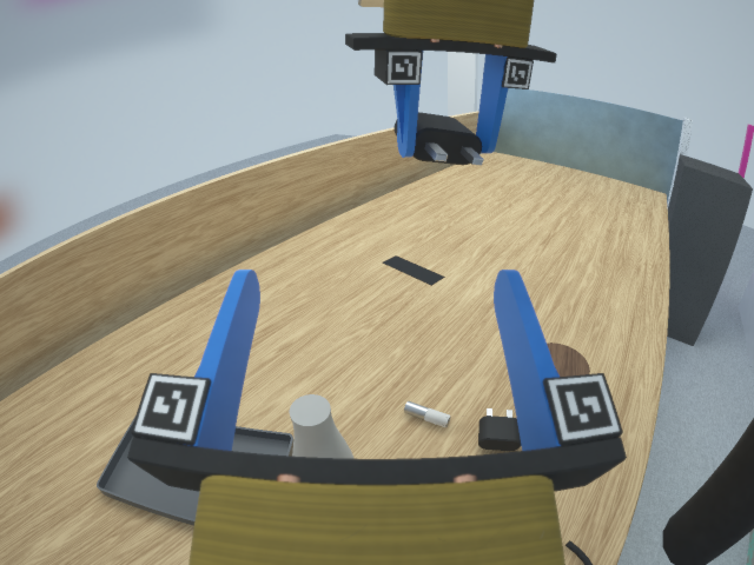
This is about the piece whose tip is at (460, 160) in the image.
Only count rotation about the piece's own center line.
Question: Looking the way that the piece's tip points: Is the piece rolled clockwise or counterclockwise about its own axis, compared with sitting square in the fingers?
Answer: counterclockwise
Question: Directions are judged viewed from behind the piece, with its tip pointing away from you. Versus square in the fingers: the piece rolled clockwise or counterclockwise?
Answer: counterclockwise
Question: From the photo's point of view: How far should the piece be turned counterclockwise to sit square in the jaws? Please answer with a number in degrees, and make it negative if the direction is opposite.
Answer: 9
